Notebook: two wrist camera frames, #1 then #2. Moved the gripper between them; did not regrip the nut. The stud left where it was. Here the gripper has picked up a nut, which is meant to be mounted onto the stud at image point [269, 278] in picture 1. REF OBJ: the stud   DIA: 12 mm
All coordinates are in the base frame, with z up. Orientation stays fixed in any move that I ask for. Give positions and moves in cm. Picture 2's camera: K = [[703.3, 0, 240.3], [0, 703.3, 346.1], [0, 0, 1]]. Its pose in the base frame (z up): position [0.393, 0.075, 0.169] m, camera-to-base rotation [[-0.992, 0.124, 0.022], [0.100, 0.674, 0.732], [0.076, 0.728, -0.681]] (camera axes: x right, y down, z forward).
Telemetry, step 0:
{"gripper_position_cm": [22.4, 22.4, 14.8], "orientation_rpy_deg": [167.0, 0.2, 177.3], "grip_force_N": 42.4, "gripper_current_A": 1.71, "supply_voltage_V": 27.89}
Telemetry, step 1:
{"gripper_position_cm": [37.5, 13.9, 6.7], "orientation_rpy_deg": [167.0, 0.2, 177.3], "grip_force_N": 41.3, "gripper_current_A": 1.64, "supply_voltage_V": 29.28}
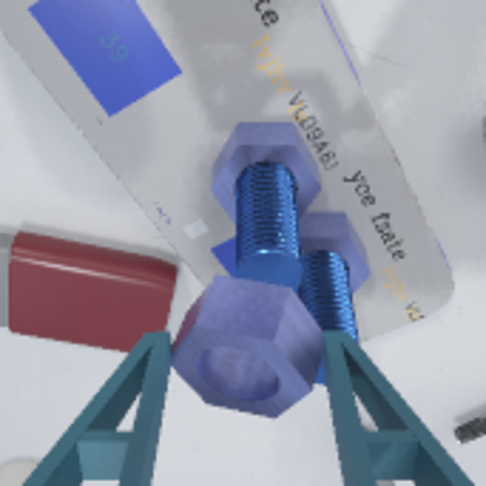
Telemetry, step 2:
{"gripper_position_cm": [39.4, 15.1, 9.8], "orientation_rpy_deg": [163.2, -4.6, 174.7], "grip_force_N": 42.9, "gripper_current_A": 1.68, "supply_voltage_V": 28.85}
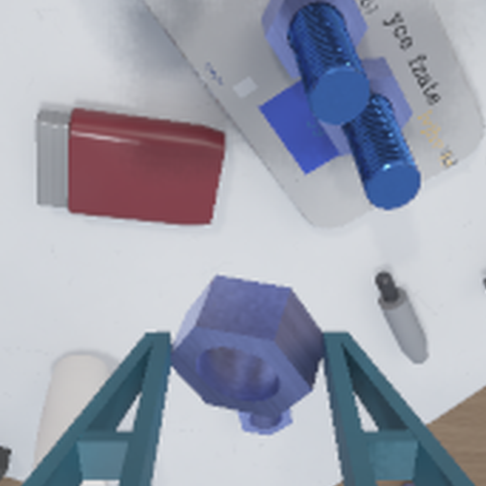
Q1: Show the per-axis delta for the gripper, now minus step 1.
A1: [1.9, 1.2, 3.1]

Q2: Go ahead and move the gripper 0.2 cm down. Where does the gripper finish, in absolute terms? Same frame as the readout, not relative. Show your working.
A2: Now at [39.4, 15.1, 9.8]
Move by [0.0, 0.0, -0.2]
x: 39.4 + 0.0 = 39.4
y: 15.1 + 0.0 = 15.1
z: 9.8 - 0.2 = 9.6
Final answer: [39.4, 15.1, 9.6]
